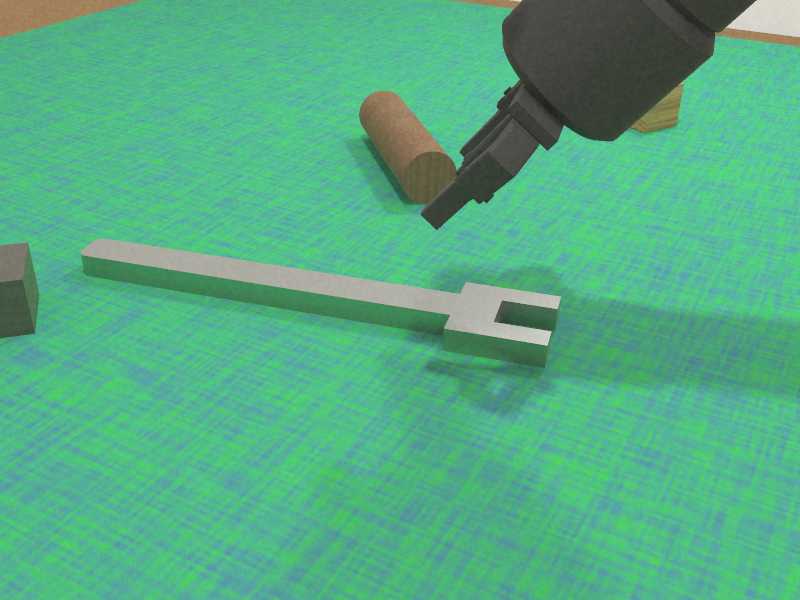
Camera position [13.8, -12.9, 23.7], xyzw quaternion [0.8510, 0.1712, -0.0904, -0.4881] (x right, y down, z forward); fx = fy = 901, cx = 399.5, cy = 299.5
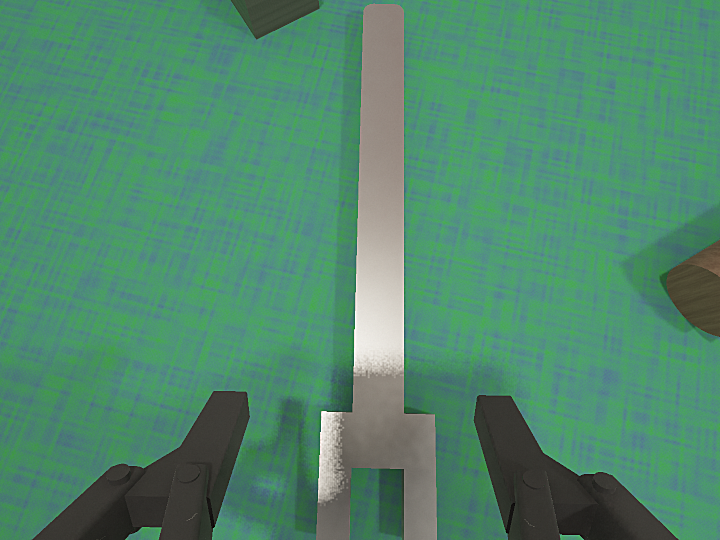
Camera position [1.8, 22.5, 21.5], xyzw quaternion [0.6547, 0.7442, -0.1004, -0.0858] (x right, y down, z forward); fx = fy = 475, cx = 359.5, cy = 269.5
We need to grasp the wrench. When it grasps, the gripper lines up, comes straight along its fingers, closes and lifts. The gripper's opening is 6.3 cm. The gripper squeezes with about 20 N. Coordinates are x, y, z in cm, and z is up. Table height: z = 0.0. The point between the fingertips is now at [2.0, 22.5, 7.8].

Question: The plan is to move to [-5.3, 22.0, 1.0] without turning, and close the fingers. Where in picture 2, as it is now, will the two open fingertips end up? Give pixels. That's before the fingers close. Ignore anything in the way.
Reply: [300, 236] and [439, 238]

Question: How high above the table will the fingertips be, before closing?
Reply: 1.0 cm

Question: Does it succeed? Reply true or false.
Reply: true
